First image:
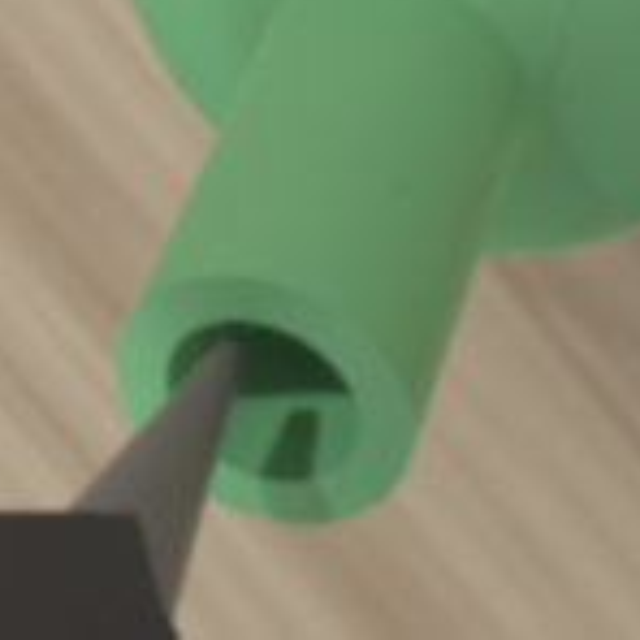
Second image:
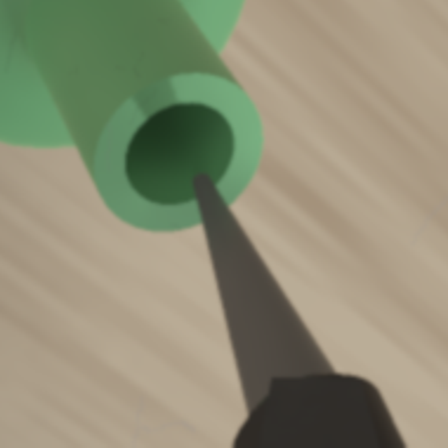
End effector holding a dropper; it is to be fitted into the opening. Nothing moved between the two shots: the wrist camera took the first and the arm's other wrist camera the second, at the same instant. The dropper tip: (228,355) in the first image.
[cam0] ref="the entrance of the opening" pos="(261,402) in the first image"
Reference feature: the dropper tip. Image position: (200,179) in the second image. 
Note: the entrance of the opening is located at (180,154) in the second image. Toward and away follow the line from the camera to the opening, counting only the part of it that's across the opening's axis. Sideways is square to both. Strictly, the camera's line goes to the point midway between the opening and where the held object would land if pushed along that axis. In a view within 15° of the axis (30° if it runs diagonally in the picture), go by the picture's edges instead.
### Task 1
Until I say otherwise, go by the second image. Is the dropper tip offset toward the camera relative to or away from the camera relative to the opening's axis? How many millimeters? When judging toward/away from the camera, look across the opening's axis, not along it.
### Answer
away, 3.0 mm

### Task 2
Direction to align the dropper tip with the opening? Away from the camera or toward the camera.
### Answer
toward

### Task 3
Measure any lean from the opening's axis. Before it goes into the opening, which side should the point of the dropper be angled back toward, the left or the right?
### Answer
It should be angled back toward the left.

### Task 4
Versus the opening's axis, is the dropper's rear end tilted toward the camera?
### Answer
no

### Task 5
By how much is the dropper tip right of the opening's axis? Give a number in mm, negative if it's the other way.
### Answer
+0.3
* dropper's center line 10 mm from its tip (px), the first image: (166,469)
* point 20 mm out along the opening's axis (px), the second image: (266,297)
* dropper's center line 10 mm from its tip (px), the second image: (239,270)
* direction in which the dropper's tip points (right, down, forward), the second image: [-0.33, -0.51, 0.80]
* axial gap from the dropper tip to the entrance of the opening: 0.3 mm
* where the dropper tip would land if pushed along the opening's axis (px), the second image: (199,177)
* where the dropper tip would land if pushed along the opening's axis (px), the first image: (230,350)
